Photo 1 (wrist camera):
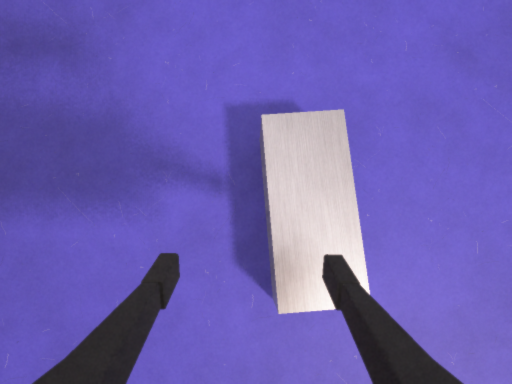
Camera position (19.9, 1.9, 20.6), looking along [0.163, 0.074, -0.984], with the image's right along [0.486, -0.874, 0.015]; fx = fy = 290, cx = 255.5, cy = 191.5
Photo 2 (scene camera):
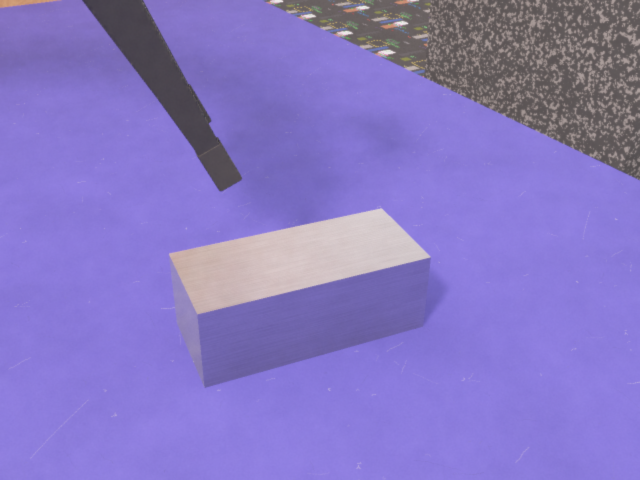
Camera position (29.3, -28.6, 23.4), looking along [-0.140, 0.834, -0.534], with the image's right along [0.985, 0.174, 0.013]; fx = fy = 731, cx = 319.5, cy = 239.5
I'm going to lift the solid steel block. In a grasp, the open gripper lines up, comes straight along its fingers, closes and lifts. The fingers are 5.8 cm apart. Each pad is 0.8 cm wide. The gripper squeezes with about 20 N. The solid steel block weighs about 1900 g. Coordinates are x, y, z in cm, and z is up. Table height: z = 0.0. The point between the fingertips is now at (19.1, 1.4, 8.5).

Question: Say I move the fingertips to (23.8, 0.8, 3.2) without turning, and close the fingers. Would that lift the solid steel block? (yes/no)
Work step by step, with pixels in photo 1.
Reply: Open fingertips: (250, 195) and (345, 195)
Their height above the table: 3.2 cm
Way in: a finger hits the solid steel block at (353, 210).
Answer: no

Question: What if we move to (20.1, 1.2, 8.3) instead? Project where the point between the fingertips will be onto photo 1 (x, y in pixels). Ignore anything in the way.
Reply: (269, 247)

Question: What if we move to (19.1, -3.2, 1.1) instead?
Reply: (314, 293)

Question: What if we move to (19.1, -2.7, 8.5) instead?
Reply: (343, 319)

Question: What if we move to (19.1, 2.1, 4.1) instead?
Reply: (241, 254)

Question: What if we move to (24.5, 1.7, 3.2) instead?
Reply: (290, 179)

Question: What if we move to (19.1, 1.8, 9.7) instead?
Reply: (242, 263)

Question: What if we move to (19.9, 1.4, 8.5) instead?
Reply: (261, 247)

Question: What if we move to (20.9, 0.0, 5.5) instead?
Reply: (292, 244)
